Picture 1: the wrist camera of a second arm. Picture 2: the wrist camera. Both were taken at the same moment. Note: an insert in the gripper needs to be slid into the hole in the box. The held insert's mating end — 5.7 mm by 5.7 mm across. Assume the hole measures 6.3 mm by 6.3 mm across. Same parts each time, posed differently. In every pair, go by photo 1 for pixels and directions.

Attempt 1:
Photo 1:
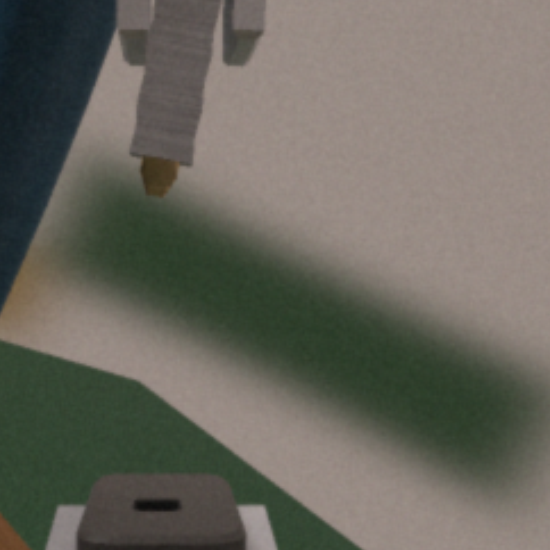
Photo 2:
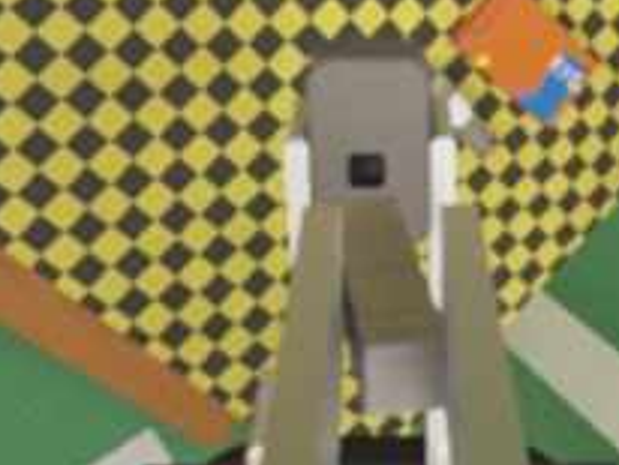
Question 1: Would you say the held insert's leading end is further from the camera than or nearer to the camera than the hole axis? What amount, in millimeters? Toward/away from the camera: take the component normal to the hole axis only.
further, 10.2 mm
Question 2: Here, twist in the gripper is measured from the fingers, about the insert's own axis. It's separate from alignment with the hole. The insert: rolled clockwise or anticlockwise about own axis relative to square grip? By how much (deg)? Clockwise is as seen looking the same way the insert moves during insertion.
0°
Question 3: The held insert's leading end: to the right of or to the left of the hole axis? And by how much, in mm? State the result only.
left, 0.3 mm
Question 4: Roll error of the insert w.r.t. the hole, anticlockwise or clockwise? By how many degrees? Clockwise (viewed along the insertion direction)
0°

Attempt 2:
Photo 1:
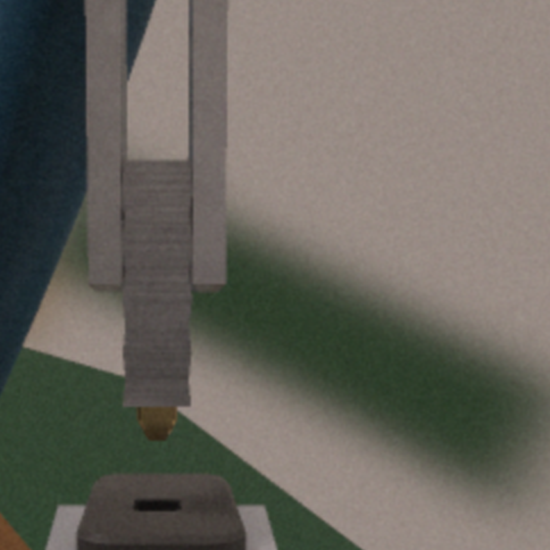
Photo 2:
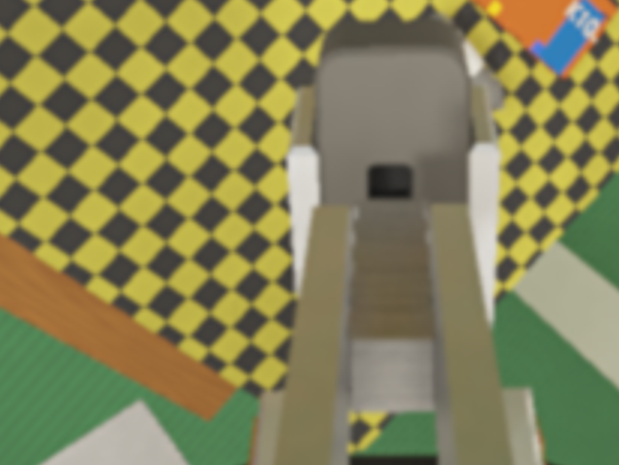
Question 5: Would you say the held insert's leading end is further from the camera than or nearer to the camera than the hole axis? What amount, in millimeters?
0.0 mm
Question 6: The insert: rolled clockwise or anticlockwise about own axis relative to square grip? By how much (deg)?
0°
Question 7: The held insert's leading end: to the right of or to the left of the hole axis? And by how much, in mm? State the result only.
0.0 mm
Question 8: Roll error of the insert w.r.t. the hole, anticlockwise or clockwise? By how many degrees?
0°

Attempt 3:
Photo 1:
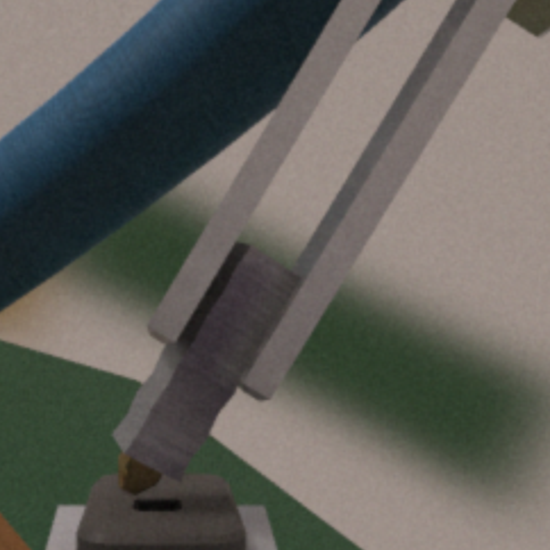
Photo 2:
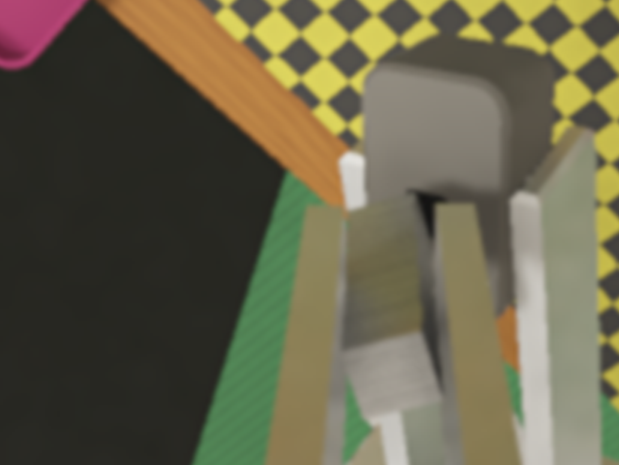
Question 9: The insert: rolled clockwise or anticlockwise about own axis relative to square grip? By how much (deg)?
anticlockwise, 16°
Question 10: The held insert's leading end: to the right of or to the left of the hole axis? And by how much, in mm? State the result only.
left, 4.6 mm
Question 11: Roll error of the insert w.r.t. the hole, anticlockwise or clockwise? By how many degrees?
anticlockwise, 16°

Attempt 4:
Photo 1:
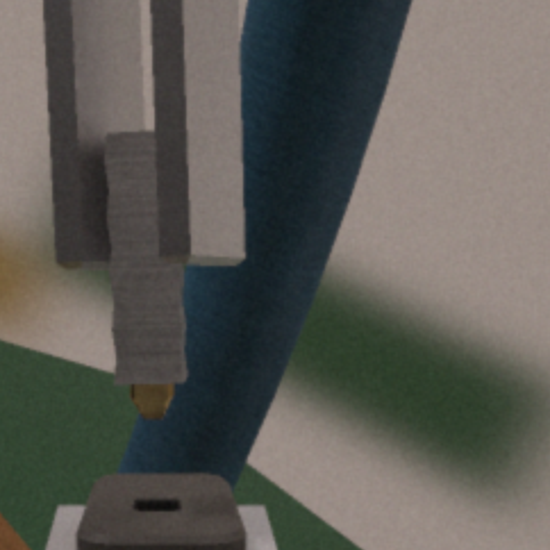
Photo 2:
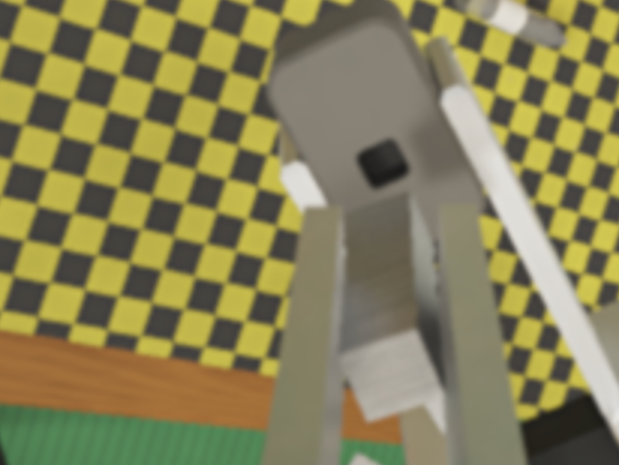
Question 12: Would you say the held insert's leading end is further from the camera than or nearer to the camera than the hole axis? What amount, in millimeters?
nearer, 2.1 mm
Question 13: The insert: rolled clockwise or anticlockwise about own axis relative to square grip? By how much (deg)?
anticlockwise, 20°
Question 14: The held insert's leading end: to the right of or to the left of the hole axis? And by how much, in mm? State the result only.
left, 0.5 mm
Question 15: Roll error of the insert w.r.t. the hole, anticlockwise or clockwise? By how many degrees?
clockwise, 5°

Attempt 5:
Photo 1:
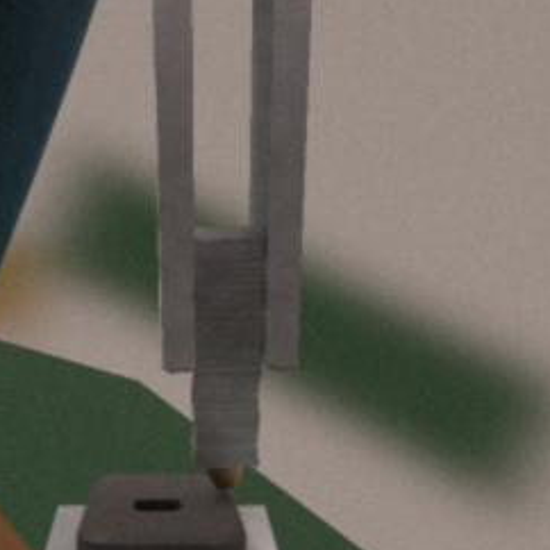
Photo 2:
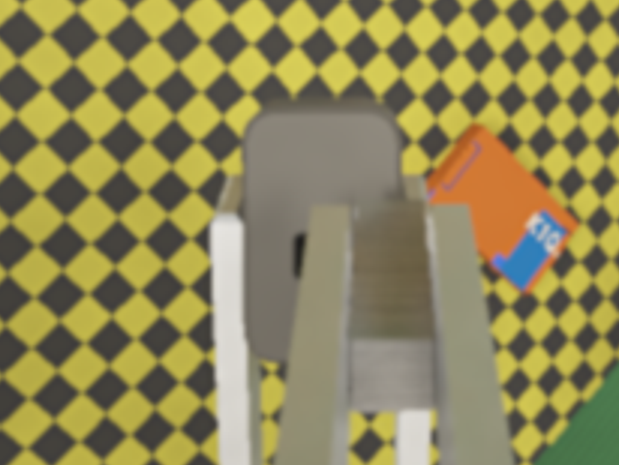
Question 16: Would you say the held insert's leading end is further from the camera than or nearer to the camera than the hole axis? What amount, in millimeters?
further, 6.7 mm
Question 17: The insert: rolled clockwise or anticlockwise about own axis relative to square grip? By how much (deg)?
0°
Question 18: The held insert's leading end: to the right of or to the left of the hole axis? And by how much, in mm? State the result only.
right, 9.9 mm
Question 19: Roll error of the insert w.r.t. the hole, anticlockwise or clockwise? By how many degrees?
anticlockwise, 1°

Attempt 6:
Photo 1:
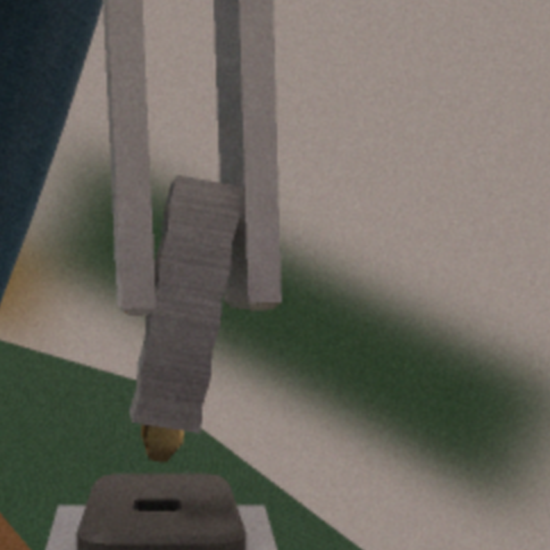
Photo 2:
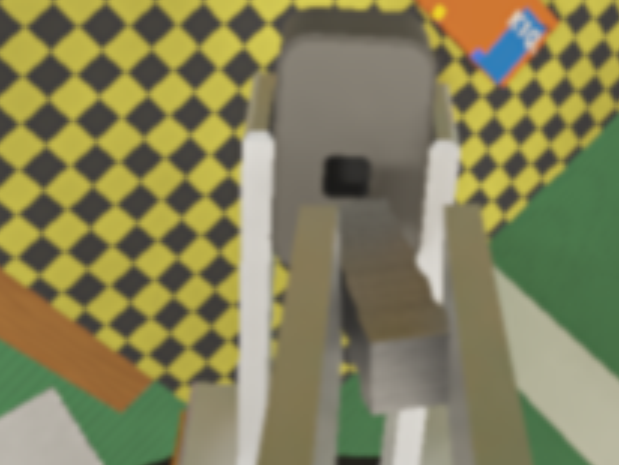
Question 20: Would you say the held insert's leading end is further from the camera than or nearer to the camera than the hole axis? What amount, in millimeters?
nearer, 2.7 mm
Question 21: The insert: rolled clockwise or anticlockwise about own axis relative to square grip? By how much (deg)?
0°
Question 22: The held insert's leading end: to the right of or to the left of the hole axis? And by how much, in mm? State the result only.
0.0 mm
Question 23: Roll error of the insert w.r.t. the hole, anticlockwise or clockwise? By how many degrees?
anticlockwise, 5°
